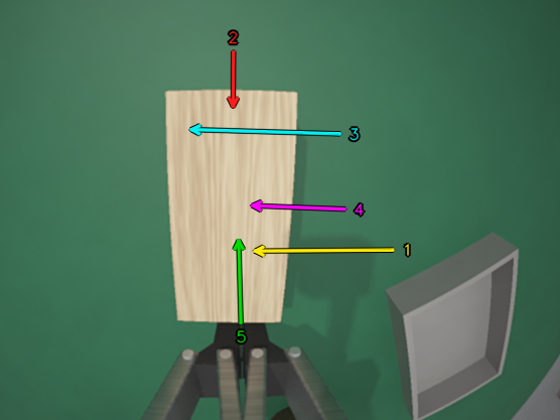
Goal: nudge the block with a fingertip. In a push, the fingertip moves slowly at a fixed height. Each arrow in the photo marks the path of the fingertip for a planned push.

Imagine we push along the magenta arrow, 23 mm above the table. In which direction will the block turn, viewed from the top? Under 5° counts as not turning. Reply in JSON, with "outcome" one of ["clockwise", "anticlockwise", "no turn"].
{"outcome": "no turn"}
